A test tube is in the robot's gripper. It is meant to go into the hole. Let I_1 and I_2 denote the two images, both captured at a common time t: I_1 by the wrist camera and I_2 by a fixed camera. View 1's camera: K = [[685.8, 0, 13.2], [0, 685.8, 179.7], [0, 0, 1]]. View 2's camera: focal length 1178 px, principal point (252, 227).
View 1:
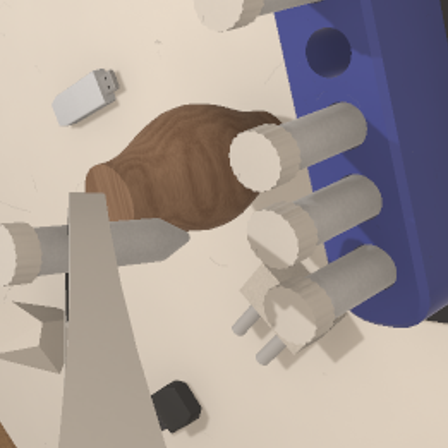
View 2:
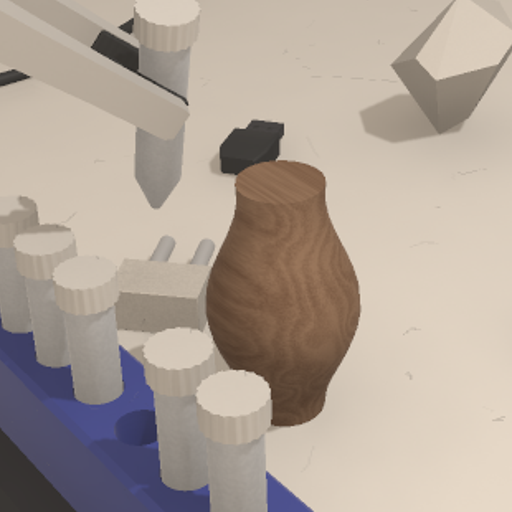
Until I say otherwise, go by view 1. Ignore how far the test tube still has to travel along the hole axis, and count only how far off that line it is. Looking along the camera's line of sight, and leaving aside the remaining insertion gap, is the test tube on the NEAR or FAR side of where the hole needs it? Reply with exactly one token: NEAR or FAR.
FAR
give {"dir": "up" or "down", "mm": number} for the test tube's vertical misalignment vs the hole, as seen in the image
{"dir": "down", "mm": 26.6}
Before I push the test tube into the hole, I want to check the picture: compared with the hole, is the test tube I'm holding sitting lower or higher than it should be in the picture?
lower
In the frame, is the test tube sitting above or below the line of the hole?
Below
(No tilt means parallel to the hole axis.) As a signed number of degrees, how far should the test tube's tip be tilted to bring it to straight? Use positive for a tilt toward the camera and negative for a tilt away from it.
+5°
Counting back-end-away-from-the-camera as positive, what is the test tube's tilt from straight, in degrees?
-5 degrees
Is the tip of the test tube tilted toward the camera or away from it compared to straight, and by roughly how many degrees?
Away from the camera, 5°
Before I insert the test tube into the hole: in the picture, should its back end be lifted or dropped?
Dropped
